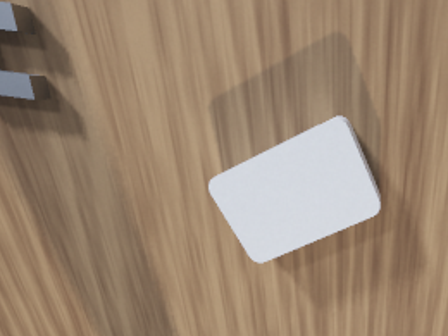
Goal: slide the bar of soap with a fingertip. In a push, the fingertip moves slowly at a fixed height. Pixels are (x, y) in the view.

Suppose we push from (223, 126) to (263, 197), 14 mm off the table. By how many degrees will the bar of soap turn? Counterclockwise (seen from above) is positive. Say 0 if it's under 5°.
23
